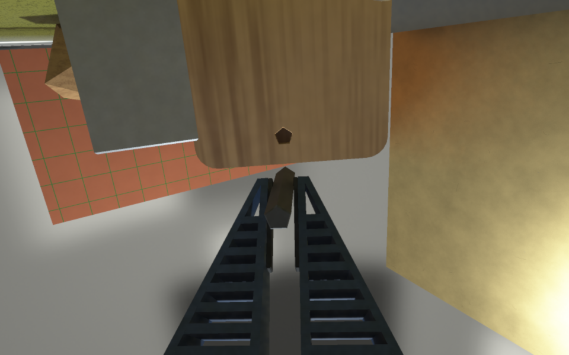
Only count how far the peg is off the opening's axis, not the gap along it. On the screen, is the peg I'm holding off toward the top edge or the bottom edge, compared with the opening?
bottom
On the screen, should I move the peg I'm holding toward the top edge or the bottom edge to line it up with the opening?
top
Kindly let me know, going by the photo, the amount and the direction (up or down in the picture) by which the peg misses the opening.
Down, 8.2 mm
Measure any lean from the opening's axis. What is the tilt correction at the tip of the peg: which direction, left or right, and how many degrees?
Left, 4°
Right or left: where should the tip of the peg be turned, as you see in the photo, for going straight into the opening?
left
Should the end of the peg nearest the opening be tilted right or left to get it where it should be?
left
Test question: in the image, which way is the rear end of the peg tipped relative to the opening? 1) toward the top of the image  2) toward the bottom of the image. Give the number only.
1
